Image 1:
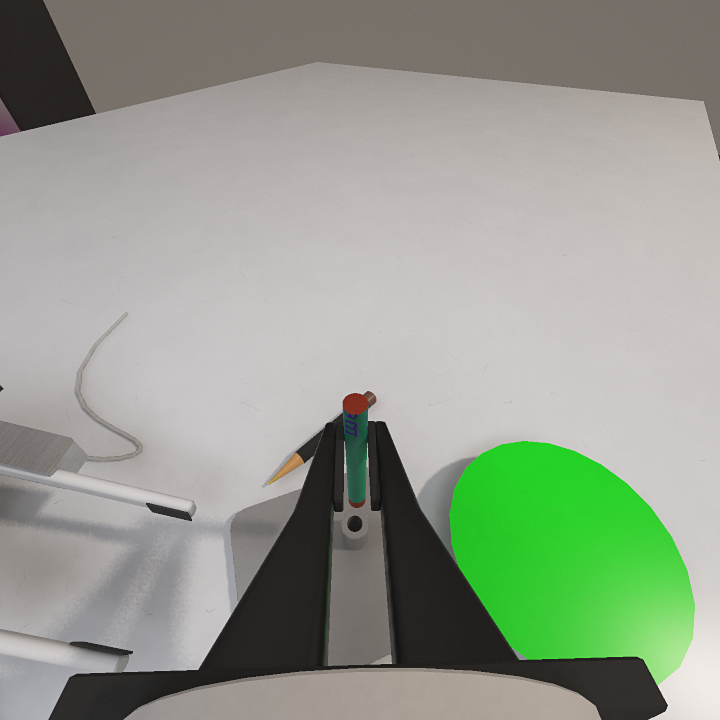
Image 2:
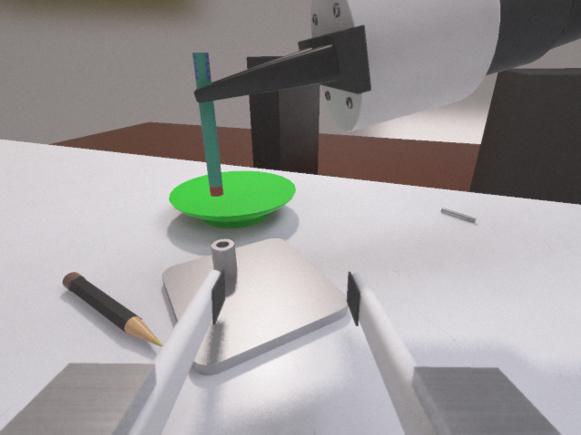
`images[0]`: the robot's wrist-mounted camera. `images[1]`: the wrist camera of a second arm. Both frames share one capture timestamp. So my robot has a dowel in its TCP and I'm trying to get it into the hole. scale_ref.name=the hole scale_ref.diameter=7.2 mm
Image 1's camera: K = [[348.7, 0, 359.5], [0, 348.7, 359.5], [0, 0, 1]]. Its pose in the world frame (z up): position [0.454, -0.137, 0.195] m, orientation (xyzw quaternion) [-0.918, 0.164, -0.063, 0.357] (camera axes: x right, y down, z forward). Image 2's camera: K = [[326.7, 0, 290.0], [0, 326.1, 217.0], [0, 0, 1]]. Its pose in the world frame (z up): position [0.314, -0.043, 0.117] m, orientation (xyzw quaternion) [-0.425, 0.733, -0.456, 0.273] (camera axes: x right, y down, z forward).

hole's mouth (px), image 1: [354, 523]
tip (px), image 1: [357, 499]
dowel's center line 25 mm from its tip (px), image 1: [356, 472]
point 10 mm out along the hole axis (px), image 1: [354, 516]
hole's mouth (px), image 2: [222, 244]
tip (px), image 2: [217, 194]
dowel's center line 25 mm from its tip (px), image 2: [211, 146]
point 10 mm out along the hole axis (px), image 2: [220, 228]
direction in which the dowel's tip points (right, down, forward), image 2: [0.01, 0.90, 0.43]
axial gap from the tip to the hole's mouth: 29.5 mm
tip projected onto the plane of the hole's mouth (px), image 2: [222, 243]
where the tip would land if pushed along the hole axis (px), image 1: [357, 523]
